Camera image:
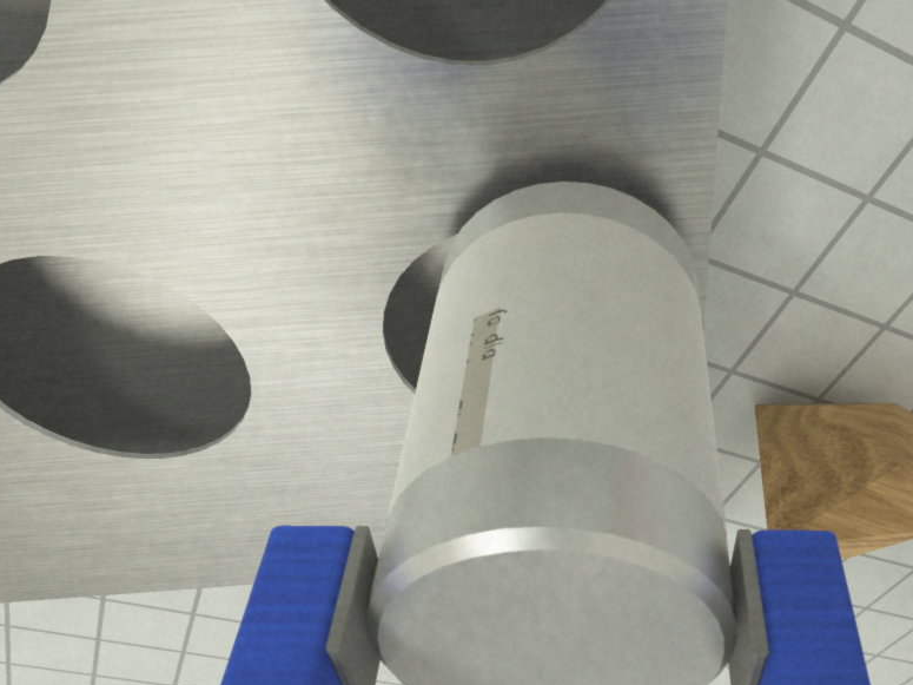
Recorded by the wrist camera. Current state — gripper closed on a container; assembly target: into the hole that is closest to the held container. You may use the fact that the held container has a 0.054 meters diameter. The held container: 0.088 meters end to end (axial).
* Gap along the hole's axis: 5 mm
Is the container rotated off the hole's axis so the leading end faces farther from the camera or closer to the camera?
Farther
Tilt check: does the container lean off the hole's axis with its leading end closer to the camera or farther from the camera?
Farther
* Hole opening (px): (521, 339)
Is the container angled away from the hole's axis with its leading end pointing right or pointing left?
Right
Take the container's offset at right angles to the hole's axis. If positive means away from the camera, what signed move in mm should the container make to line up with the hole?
+17 mm
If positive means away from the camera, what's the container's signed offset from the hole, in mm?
-17 mm
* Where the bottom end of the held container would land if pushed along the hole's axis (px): (569, 277)
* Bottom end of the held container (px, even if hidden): (570, 291)
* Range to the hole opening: 20.6 cm
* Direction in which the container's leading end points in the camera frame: [0.01, -0.73, 0.69]
